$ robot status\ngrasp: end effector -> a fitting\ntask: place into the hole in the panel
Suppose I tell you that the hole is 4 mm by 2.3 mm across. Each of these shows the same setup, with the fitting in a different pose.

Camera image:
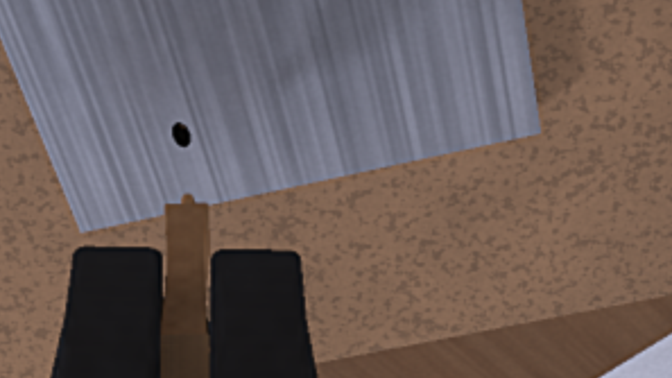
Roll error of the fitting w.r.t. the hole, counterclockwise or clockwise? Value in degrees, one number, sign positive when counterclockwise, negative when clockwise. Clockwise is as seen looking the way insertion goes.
-14
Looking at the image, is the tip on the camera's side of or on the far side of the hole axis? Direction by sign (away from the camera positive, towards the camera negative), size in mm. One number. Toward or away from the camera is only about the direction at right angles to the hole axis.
3.4
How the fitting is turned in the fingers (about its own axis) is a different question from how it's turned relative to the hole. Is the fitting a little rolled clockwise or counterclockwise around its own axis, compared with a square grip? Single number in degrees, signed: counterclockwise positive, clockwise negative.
3
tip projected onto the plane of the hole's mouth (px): [188, 155]
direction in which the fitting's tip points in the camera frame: [0.01, -0.57, 0.82]

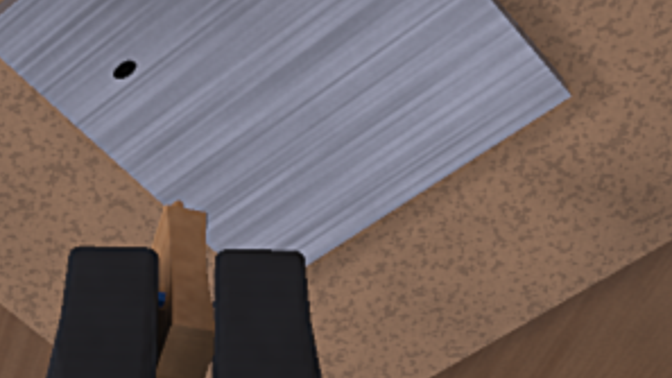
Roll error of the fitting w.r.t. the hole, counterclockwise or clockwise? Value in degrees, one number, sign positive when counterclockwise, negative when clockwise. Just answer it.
33
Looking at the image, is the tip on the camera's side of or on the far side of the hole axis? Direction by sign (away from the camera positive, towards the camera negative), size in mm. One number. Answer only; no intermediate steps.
3.0
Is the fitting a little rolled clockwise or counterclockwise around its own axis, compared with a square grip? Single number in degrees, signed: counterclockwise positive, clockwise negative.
-14
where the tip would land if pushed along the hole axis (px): [180, 91]
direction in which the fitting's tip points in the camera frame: [-0.05, -0.52, 0.86]

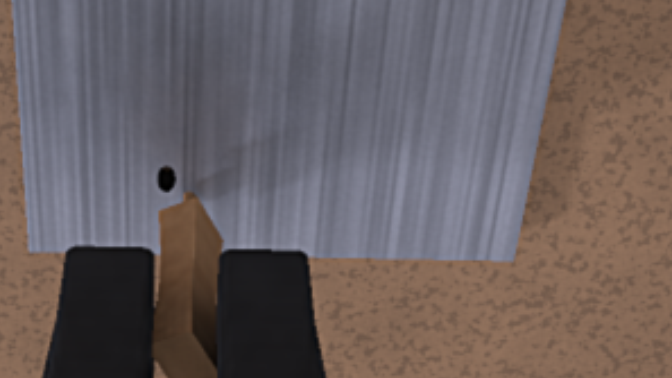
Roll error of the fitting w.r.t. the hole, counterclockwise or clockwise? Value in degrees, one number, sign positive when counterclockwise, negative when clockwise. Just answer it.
27
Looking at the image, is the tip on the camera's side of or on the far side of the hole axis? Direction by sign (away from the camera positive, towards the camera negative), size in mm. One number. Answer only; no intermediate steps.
2.6
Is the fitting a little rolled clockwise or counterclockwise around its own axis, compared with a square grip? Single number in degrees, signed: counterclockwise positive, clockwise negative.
27
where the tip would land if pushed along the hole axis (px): [192, 196]
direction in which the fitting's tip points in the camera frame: [0.03, -0.59, 0.81]

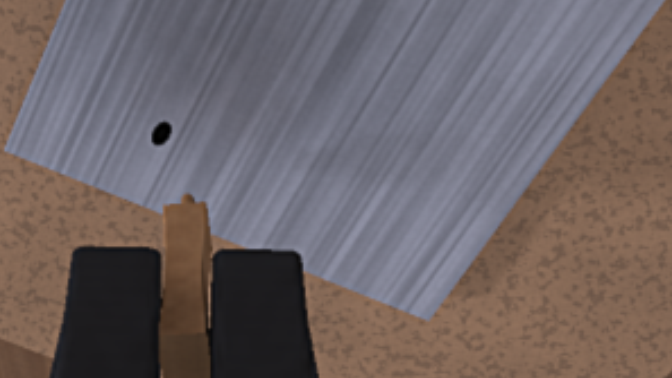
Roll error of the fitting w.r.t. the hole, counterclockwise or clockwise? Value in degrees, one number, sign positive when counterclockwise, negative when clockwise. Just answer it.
29
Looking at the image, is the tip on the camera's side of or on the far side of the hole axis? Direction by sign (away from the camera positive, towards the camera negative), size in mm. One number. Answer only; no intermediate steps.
4.1
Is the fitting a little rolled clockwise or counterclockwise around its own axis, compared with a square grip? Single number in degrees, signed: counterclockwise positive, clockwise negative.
7
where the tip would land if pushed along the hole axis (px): [194, 166]
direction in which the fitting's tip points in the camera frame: [0.01, -0.57, 0.82]

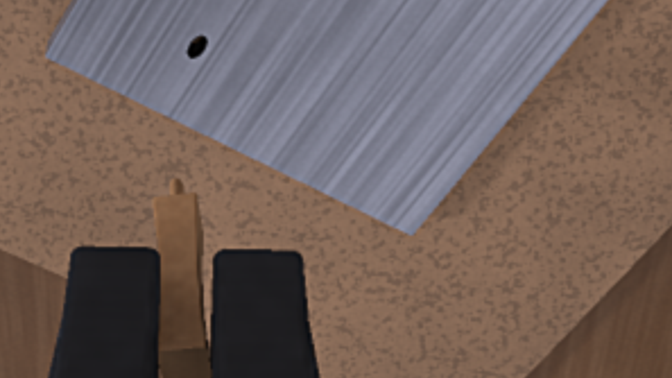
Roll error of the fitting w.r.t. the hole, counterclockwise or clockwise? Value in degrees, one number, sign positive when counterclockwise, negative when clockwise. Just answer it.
37
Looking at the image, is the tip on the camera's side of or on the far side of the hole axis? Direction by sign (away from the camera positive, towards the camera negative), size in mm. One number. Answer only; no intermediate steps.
5.1
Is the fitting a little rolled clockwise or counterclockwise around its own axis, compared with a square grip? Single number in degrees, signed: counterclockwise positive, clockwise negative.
8
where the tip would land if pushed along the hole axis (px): [176, 77]
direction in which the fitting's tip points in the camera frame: [-0.04, -0.69, 0.72]

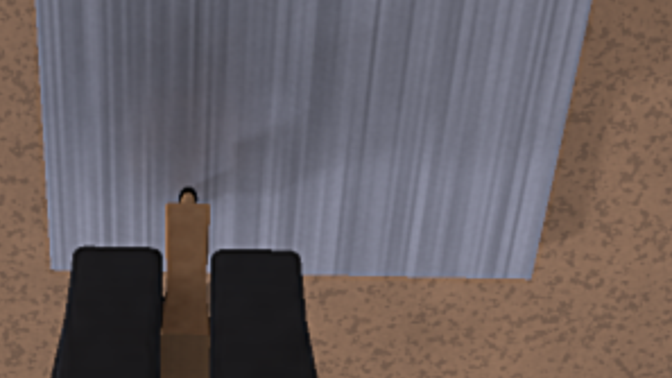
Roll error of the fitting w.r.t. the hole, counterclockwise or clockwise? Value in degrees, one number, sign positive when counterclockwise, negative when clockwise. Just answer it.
0
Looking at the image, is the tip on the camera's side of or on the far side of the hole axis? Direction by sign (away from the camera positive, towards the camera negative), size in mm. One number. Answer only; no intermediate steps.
0.0
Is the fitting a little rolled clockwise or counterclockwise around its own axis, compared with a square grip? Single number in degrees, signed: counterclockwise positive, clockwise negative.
0
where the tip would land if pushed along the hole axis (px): [188, 199]
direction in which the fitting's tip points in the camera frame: [0.01, -0.57, 0.82]
